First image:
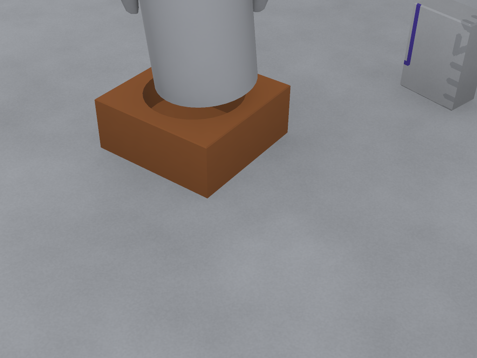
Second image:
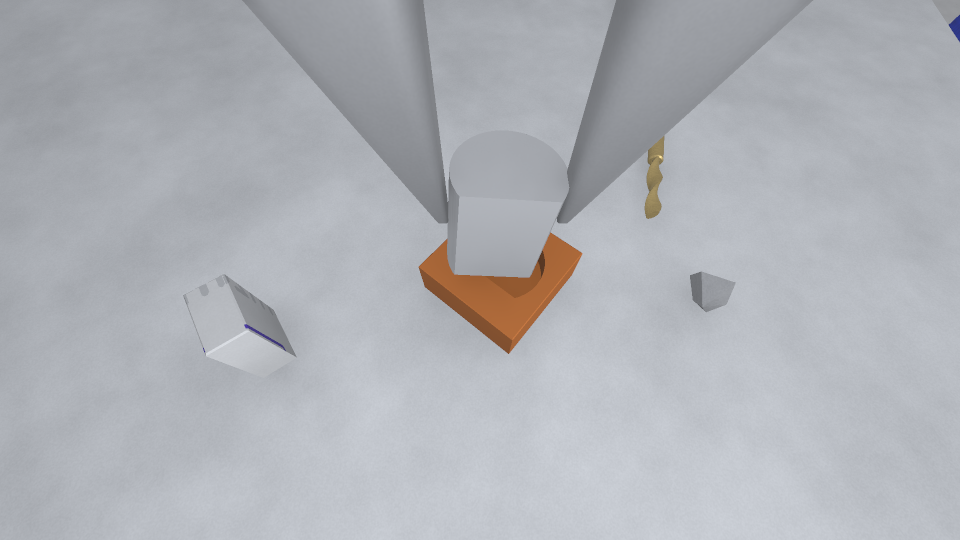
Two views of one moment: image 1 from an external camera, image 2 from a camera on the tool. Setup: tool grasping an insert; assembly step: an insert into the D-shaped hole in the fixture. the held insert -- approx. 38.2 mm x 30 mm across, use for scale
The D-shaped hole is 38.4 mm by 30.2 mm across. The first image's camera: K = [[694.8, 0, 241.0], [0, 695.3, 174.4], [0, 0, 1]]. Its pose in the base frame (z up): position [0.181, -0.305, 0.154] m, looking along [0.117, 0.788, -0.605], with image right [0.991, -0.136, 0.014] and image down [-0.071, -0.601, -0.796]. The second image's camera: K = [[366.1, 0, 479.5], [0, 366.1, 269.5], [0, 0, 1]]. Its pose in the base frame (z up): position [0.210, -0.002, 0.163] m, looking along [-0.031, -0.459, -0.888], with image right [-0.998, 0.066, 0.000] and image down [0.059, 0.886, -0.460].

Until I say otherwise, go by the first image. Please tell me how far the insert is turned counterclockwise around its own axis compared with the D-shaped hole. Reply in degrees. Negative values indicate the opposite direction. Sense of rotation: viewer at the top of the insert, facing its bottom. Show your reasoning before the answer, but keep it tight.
Across its bottom, its midline runs from [154, 83] to [257, 73]
Matched to the D-shaped hole, that would run from [167, 65] to [248, 92]
So it's rolled about 40° counterclockwise
=> +40
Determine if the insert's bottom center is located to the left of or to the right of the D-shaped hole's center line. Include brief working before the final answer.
Bottom at [206, 78], D-shaped hole at [194, 91]
Gap along the axis ≈ 5.4 mm
Pushed straight in, it lands at [206, 91]
Its miss has a component of 12.0 px right
Scale that way ≈ 2.69 px/mm
Offset = 12.0 / 2.69 = 4.5 mm
=> right
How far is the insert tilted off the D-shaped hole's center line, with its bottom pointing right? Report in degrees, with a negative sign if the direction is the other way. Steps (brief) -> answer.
Bottom at [206, 78]
30 mm back along its center line: [196, 2]
If it were straight, that would be at [204, 1]
The difference has a component of 7.9 px left
At about 2.93 px/mm, that's 7.9 / 2.93 = 2.7 mm
Its top leans asin(2.7 / 30) = 5° that way, so its bottom points right
=> +5
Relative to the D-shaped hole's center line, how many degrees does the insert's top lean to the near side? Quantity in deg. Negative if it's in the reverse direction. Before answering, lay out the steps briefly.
If it were straight, the insert would be seen about 61° from end-on
It's seen about 59° from end-on
Its top leans 61 - 59 = 2° to the near side, so its bottom points to the far side
=> +2
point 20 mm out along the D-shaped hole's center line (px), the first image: [192, 42]
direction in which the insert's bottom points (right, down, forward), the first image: [0.07, 0.77, 0.63]
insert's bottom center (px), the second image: [491, 253]
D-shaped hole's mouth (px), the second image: [501, 259]
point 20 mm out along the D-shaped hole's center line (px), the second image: [504, 234]
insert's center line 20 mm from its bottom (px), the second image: [497, 226]
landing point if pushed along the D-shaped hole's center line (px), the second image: [491, 259]
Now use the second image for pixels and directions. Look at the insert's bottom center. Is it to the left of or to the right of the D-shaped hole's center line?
left
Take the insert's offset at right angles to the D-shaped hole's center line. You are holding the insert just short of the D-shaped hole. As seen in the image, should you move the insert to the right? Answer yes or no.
Yes
